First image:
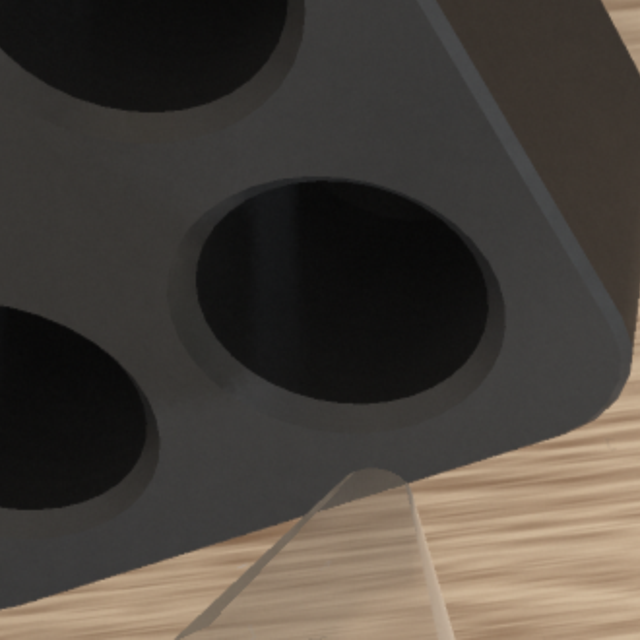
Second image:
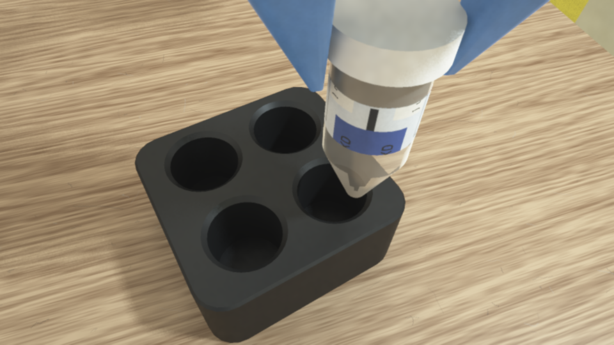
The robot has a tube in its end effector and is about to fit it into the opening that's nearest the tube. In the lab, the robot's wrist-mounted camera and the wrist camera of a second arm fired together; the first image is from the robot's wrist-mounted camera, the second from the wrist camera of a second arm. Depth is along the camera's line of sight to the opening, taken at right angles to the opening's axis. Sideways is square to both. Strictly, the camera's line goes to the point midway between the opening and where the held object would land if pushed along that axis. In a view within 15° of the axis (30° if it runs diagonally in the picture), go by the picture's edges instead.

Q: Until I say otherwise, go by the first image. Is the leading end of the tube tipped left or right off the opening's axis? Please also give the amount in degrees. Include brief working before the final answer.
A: Leading end at [375, 496]
10 mm back along its center line: [349, 585]
If it were straight, that would be at [347, 588]
The difference has a component of 0.1 px right
At about 11.76 px/mm, that's 0.1 / 11.76 = 0.0 mm
Its tail end leans asin(0.0 / 10) = 0° that way
Final answer: 0°

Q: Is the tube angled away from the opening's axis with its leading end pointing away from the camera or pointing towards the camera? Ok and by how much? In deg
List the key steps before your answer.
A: Leading end at [375, 496]
10 mm back along its center line: [349, 585]
If it were straight, that would be at [347, 588]
The difference has a component of 3.3 px towards the camera
At about 8.03 px/mm, that's 3.3 / 8.03 = 0.4 mm
Its tail end leans asin(0.4 / 10) = 2° that way, so its leading end points away from the camera
Final answer: Away, 2°

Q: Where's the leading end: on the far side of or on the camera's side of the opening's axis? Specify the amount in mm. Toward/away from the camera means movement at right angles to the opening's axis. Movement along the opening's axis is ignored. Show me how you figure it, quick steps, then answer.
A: The first image: leading end at [375, 496], opening at [338, 311]
The second image: leading end at [355, 189], opening at [332, 188]
Let g be the gap along the axis, d the offset away from the first image's camera, and s the offset to the right in the first image
s ≈ 8.7 mm
In the first image it looks 14.6 mm out along the axis: 0.69 g + 0.72 d - 0.03 s = 14.6
In the second image it looks 0.6 mm out along the axis: 0.57 g - 0.82 d - 0.04 s = 0.6
Solving: g = 13.2 mm, d = 8.0 mm
Final answer: Far side, 8.0 mm
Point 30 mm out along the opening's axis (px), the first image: [241, 571]
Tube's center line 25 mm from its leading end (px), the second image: [365, 143]
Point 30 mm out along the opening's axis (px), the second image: [339, 139]
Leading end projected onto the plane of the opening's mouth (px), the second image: [351, 209]
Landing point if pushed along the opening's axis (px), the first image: [406, 391]

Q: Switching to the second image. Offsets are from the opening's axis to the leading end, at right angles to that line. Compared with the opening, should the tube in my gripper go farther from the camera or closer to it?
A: It should go farther from the camera.

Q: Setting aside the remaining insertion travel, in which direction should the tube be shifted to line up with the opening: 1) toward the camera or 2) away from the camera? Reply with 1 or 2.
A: 2

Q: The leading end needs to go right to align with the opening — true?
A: No

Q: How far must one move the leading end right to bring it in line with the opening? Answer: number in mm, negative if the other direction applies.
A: -8.7

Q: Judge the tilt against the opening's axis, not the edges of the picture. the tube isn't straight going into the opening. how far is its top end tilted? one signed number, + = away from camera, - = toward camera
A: +2°
